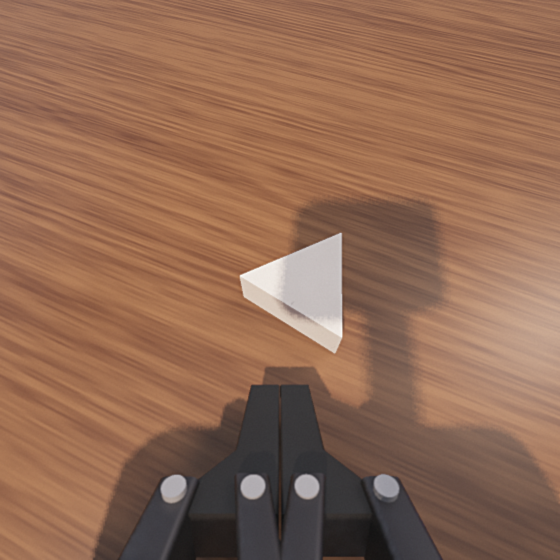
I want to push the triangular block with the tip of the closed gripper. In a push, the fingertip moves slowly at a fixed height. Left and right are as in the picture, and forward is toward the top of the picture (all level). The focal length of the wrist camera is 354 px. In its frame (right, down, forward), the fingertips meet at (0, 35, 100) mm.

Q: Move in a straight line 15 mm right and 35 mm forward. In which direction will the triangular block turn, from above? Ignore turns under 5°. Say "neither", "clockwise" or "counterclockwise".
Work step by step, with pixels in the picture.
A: The push goes from (279, 403) to (325, 293).
In the picture, it goes mostly up.
The center of mass is at (306, 290).
The push's line passes right of the center of mass.
Pushing up, right of the center of mass, turns it counterclockwise.
Answer: counterclockwise
